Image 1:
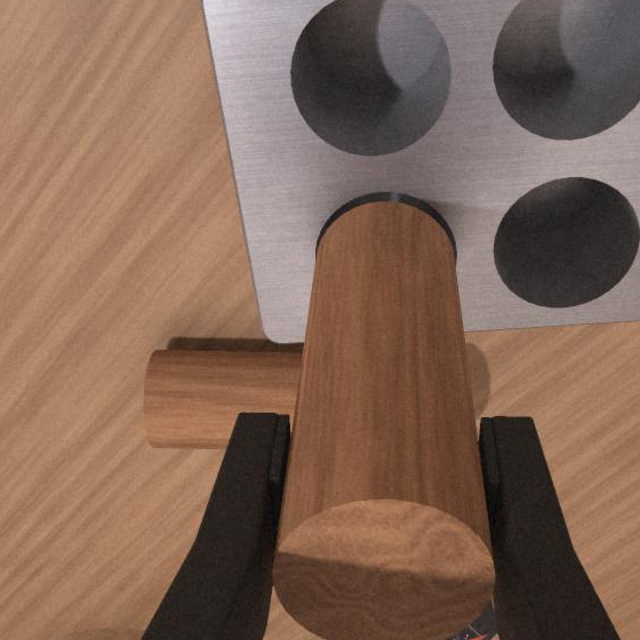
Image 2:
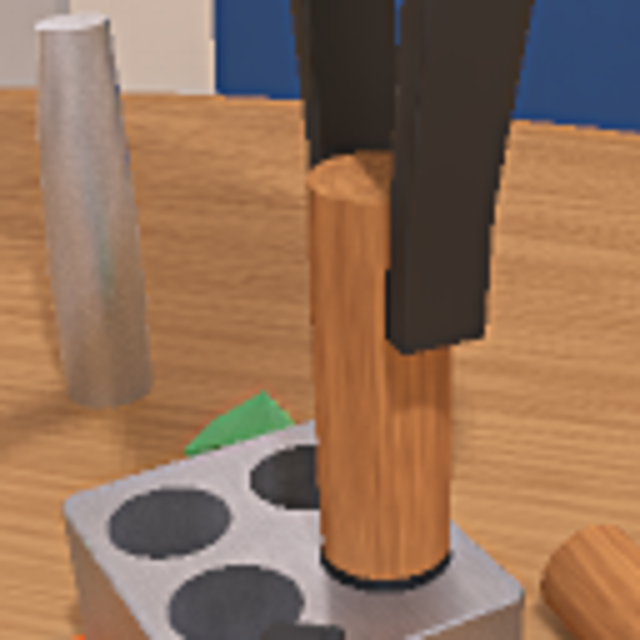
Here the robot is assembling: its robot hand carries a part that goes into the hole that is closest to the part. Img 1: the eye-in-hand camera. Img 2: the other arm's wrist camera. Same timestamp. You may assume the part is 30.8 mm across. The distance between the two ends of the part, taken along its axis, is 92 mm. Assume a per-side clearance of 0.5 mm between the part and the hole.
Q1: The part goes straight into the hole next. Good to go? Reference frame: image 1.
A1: Yes. It's lined up and straight, so push it straight in.
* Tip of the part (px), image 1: (385, 266)
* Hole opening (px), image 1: (385, 258)
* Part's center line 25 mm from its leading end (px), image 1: (384, 326)
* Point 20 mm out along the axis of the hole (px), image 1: (385, 304)
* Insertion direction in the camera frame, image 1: [0.03, -0.60, 0.80]
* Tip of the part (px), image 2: (386, 541)
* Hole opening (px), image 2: (385, 552)
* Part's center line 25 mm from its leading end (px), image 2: (384, 451)
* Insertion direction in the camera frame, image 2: [-0.03, 0.79, 0.61]
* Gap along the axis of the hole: 0.35 cm
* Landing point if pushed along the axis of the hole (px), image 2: (386, 553)
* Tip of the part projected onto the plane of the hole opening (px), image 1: (385, 258)
